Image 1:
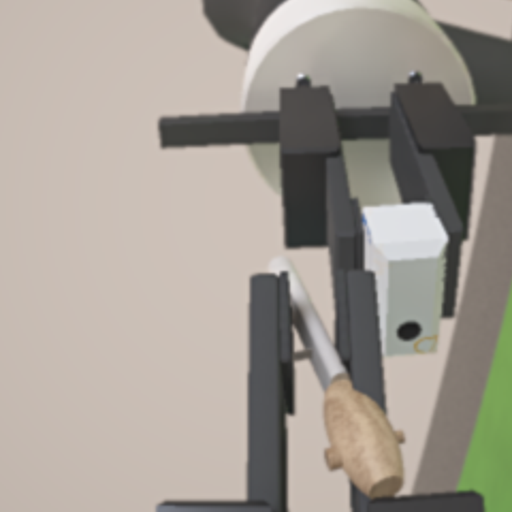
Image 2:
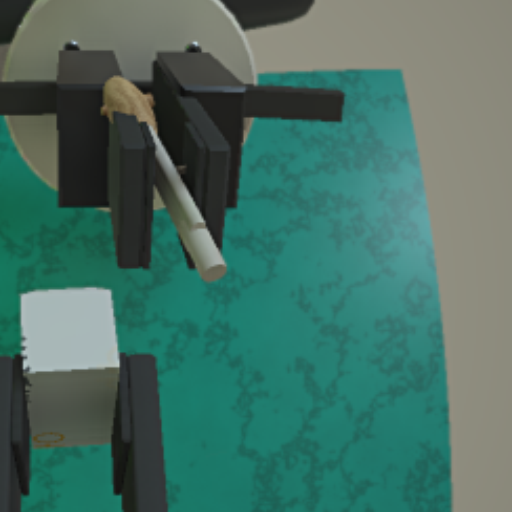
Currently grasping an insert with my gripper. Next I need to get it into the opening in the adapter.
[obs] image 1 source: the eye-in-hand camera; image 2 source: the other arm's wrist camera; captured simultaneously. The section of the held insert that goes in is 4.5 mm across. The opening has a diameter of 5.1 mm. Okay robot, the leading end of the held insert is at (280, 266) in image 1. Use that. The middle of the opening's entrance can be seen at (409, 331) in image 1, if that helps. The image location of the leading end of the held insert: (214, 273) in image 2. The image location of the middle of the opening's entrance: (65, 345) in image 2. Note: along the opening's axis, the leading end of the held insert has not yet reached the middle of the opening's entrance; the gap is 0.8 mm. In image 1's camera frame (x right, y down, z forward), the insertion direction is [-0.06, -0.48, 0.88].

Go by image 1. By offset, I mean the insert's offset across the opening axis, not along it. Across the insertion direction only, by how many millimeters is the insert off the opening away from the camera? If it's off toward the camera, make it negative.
-22 mm
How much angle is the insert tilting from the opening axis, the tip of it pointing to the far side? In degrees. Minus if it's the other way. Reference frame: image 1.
-3
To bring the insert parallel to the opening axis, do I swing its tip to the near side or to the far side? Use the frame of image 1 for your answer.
far side
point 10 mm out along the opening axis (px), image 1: (419, 364)
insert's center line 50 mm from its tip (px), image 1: (382, 479)
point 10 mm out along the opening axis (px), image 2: (61, 299)
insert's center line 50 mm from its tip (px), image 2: (117, 89)
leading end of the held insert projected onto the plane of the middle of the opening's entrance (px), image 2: (215, 277)
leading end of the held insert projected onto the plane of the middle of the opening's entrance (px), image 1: (279, 264)
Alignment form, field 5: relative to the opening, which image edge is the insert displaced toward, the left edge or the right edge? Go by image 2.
Right edge
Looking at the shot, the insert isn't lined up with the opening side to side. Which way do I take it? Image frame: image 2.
Left
